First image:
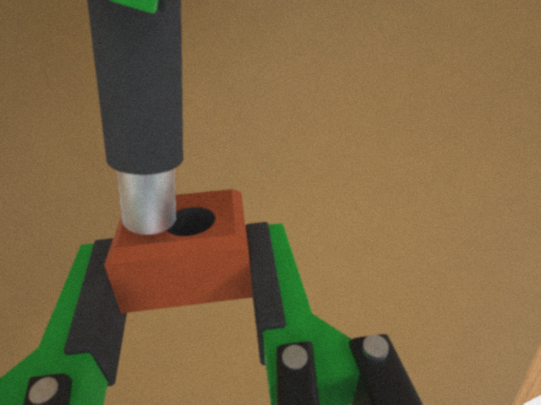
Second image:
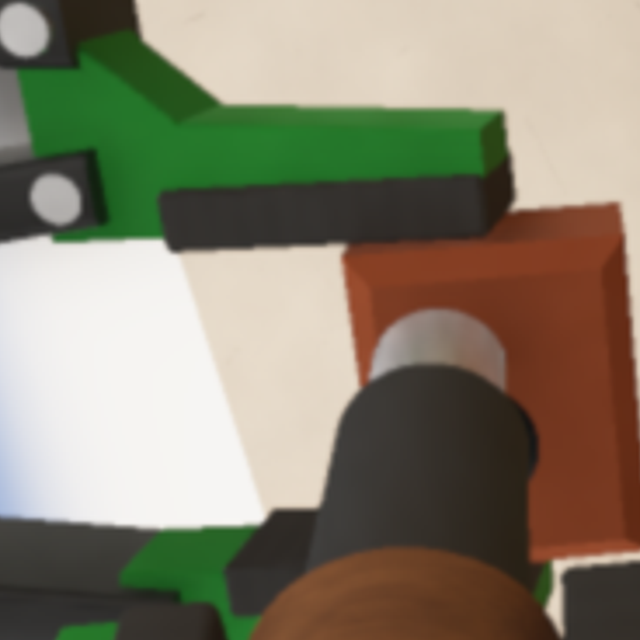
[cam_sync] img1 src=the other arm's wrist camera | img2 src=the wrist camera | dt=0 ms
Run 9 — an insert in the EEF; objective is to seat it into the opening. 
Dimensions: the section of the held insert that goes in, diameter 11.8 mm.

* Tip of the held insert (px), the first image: [149, 220]
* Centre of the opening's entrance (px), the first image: [189, 220]
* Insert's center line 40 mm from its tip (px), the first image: [137, 35]
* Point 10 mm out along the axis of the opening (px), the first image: [183, 184]
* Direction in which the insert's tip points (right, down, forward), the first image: [-0.10, 0.86, 0.51]
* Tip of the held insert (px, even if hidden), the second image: [440, 367]
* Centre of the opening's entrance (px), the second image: [473, 448]
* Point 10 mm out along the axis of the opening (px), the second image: [467, 486]
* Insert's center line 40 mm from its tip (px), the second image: [416, 614]
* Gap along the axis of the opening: 2.5 mm
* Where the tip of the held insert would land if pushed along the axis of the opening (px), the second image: [442, 360]
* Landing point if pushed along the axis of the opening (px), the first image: [151, 229]
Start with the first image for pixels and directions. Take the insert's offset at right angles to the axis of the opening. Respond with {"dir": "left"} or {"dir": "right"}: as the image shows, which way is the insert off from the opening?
{"dir": "left"}
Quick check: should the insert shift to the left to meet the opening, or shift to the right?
It should shift to the right.
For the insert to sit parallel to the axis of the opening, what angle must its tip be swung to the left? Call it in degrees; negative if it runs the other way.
-8
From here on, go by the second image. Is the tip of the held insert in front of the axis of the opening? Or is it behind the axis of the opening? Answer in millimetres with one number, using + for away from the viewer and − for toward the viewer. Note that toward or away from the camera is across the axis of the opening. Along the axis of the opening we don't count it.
-7.8
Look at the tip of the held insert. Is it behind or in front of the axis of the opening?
In front
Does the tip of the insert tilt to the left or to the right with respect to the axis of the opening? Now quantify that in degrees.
Left, 3 degrees
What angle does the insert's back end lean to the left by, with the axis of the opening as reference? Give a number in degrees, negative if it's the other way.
-3
